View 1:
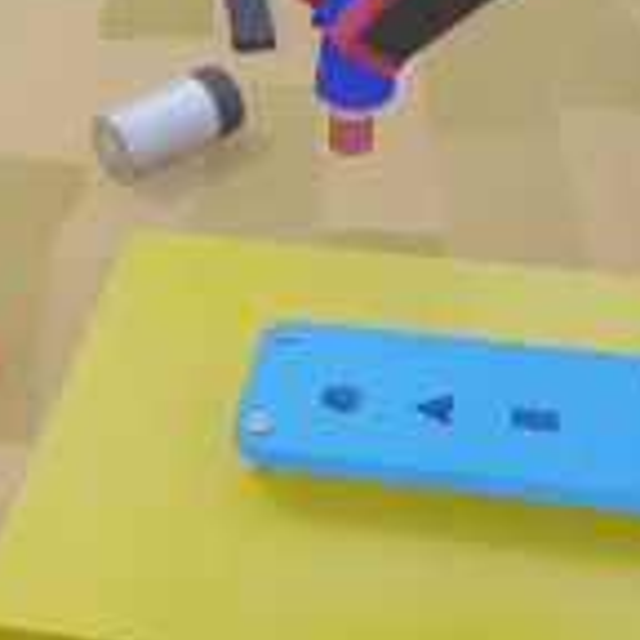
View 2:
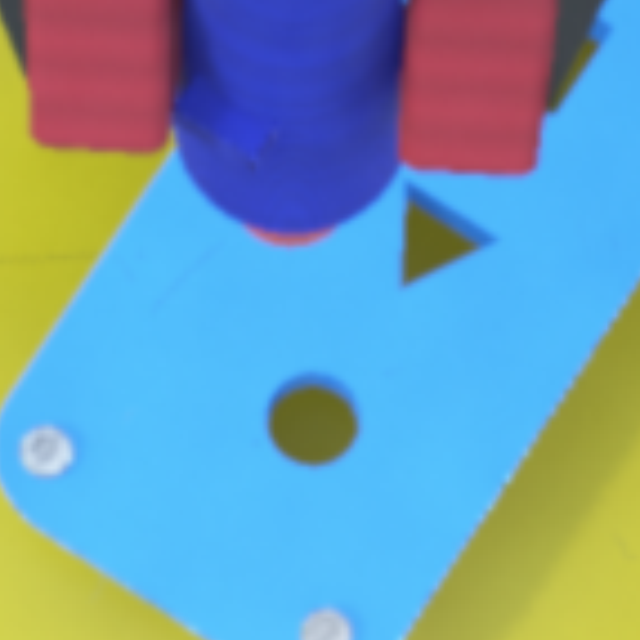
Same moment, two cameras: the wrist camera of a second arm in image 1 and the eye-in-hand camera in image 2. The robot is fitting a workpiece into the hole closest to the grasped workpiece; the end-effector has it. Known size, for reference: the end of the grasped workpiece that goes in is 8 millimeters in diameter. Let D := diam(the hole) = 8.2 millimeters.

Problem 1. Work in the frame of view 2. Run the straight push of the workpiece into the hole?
Not yet. Swing the workpiece's tail end 3° down in the image, pivoting on its tip. Move the workpiece 2.0 mm right and 1.6 mm down in the image. Then push it straight in.
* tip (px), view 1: [350, 144]
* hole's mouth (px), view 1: [342, 398]
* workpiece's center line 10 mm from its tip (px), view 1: [353, 95]
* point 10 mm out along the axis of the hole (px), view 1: [343, 361]
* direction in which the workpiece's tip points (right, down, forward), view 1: [-0.02, 0.79, 0.61]
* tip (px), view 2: [291, 187]
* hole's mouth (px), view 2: [313, 419]
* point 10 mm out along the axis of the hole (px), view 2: [314, 392]
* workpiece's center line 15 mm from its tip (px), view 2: [292, 92]
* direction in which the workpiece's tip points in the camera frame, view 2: [0.01, 0.09, 1.00]
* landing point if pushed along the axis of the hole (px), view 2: [290, 401]
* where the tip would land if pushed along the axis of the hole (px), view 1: [345, 390]

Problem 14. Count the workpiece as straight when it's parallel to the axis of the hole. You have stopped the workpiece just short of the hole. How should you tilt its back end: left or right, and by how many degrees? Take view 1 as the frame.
Left, 3°

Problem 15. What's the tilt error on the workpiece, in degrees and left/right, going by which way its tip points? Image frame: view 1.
3° left
